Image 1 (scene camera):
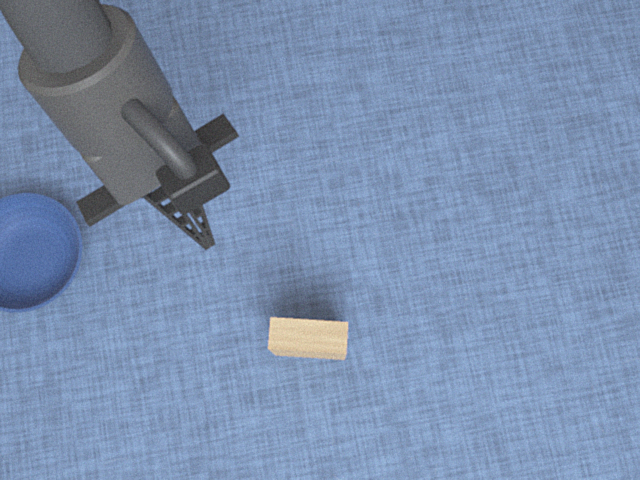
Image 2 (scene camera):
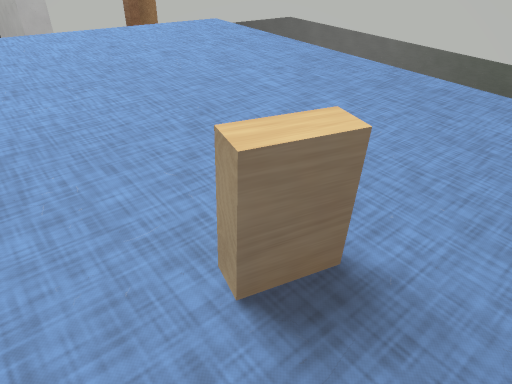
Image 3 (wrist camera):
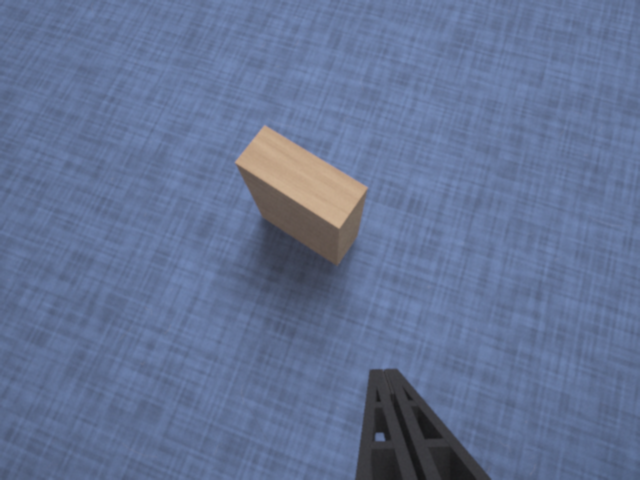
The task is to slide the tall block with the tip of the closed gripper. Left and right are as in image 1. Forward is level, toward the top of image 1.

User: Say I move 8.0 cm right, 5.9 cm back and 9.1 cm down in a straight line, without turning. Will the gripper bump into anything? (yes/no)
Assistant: yes
